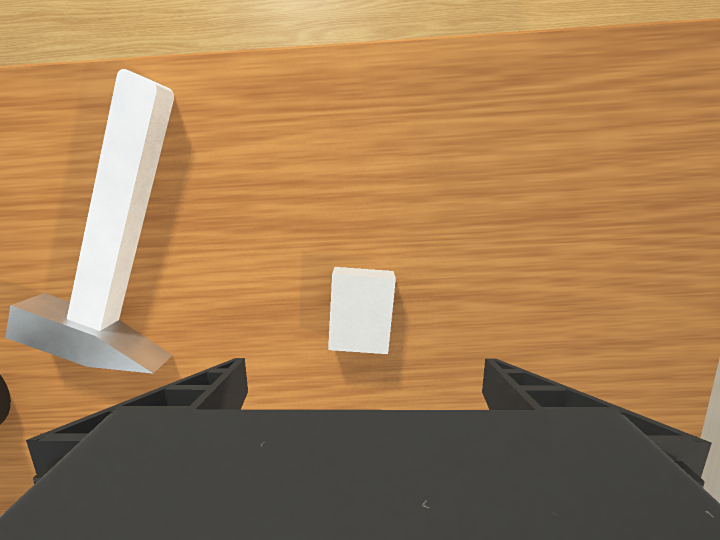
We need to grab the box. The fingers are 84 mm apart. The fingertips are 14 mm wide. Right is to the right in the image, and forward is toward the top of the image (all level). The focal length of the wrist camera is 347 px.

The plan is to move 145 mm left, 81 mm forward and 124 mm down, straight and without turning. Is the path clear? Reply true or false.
true
